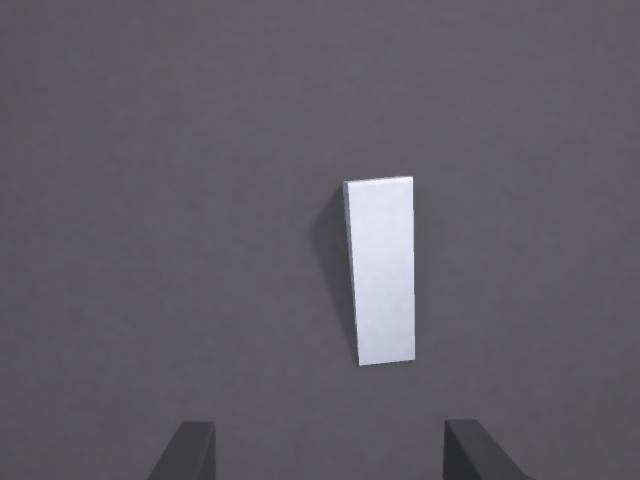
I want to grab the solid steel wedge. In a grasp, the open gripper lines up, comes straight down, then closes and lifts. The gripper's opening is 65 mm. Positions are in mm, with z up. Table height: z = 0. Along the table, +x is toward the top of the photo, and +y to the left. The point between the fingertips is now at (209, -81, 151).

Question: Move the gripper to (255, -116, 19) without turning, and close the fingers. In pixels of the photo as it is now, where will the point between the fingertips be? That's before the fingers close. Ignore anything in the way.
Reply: (382, 238)

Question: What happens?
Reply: It's held firmly, and lifts cleanly.

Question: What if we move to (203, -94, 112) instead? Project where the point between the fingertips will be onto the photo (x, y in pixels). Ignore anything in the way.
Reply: (359, 414)

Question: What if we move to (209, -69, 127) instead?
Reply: (289, 416)

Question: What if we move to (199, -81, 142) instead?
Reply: (328, 468)

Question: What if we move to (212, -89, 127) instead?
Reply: (351, 405)
